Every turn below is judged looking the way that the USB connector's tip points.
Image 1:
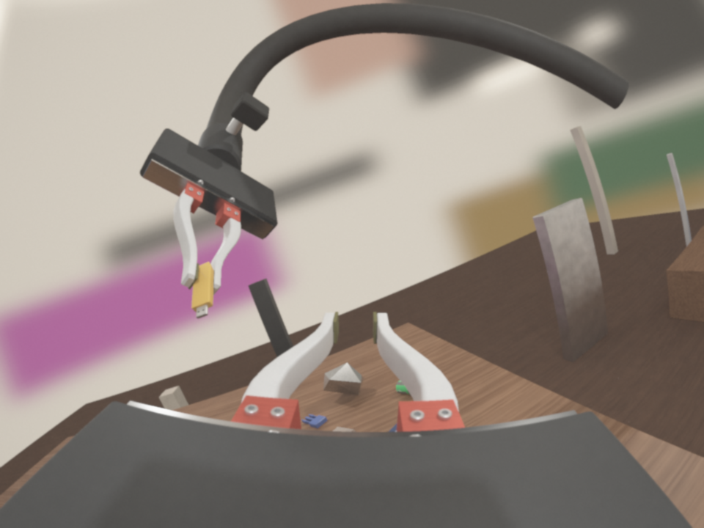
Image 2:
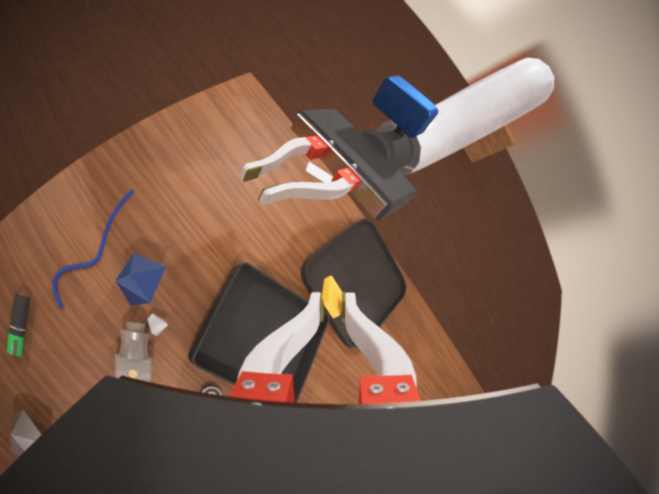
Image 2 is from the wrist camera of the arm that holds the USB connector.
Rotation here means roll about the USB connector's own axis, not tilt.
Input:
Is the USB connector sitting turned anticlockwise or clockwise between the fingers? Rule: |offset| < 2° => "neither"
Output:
anticlockwise
